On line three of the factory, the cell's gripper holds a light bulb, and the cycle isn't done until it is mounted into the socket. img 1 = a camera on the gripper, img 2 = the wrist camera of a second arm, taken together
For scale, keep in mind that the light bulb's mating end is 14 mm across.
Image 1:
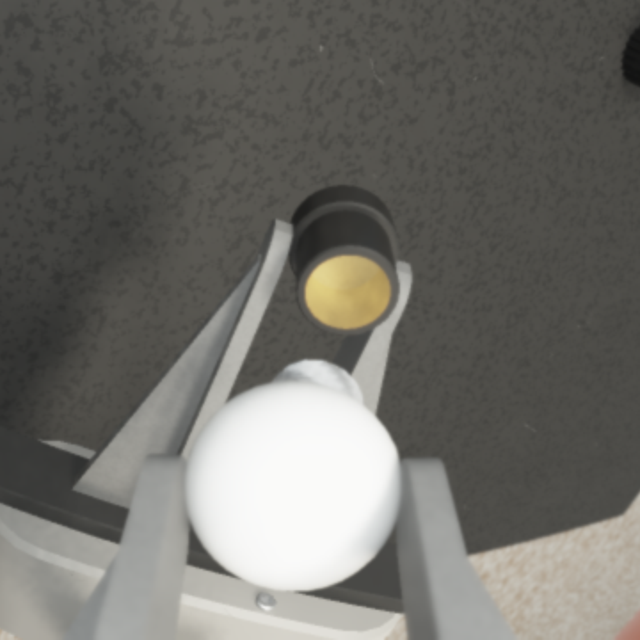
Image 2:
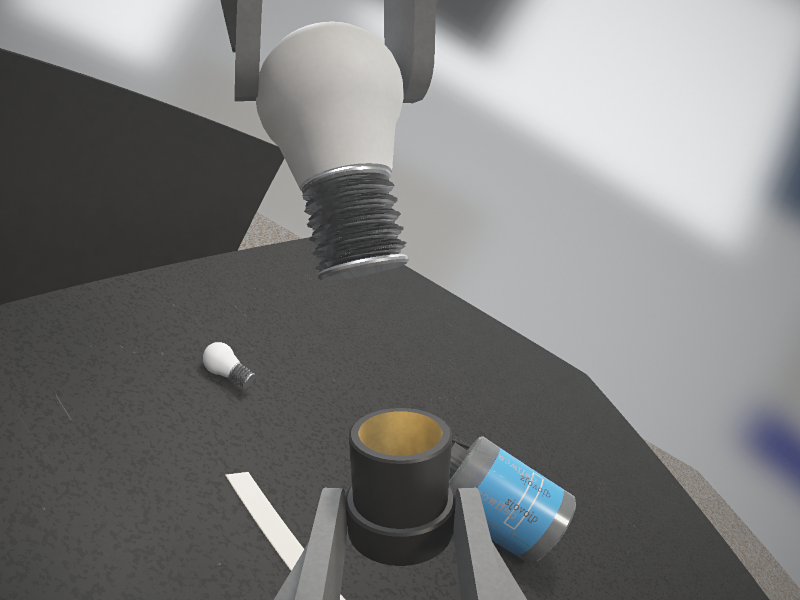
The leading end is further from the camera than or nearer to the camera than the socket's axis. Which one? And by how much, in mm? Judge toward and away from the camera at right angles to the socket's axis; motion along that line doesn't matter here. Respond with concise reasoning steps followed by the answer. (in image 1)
Image 1: leading end at (314, 404), socket at (348, 293)
Image 2: leading end at (364, 271), socket at (400, 431)
Let g be the gap along the axis, d the offset away from image 1's camera, and s the offset to the right in image 1
s ≈ -6.3 mm
In image 1 it looks 15.4 mm out along the axis: 0.5 g + 0.86 d + 0.04 s = 15.4
In image 2 it looks 22.7 mm out along the axis: 0.85 g - 0.48 d + 0.22 s = 22.7
Solving: g = 29.1 mm, d = 1.3 mm
Final answer: further, 1.3 mm

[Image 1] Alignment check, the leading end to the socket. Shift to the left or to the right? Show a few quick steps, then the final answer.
Leading end at (314, 404), socket at (348, 293)
Gap along the axis ≈ 29.2 mm
Pushed straight in, it lands at (311, 301)
Its miss has a component of 36.8 px to the left
Scale that way ≈ 5.82 px/mm
Offset = 36.8 / 5.82 = 6.3 mm
Final answer: right

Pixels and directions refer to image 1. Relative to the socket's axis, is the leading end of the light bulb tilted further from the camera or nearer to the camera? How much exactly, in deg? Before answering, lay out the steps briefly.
If it were straight, the light bulb would be seen about 38° from end-on
It's seen about 19° from end-on
Its rear end leans 38 - 19 = 19° nearer to the camera, so its leading end points further from the camera
Final answer: further, 19°

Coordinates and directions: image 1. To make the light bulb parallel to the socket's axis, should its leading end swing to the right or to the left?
left

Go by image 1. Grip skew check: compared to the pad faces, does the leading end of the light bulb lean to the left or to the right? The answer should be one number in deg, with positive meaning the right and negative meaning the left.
6
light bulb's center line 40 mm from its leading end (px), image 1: (281, 531)
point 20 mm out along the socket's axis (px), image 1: (354, 358)
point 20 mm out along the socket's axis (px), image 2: (400, 323)
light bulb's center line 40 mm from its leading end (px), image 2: (319, 38)
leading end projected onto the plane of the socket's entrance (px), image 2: (369, 443)
